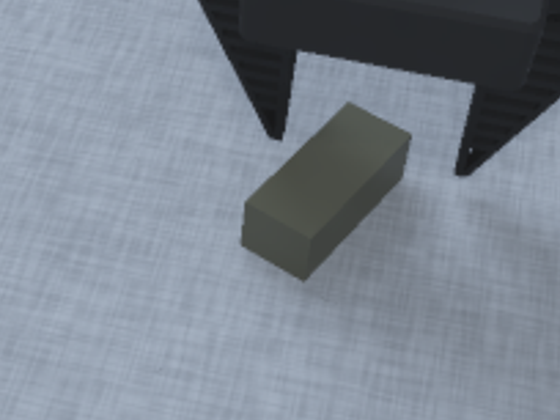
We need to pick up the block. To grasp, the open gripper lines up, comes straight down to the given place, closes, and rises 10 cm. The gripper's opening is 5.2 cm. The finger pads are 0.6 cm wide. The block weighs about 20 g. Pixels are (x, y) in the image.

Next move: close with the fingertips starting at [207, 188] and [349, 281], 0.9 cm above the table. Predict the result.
It's held firmly, and lifts cleanly.
